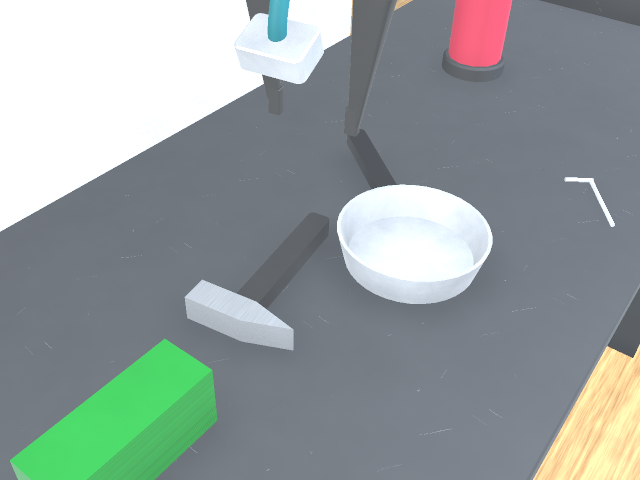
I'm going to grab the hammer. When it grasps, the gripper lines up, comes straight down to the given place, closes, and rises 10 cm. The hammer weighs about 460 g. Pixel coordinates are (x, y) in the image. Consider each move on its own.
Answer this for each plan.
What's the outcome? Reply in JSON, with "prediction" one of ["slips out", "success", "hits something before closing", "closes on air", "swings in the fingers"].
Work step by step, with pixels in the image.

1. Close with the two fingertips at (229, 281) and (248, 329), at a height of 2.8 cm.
Way in: clear.
Between the pads: nothing. They close 0.2 cm short of it.
Answer: {"prediction": "closes on air"}

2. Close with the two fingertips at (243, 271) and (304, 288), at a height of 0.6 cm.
Way in: clear.
The fingers overlap it by 1.3 cm from their tips.
Width at the pads: 2.4 cm
Once gripped, the pads press on it about 10° from head-on.
Weight: about 460 g
Center of mass: (237, 309), 5.6 cm horizontally from the middle of where it's gripped
That's more twist than the pads can resist.
Answer: {"prediction": "swings in the fingers"}
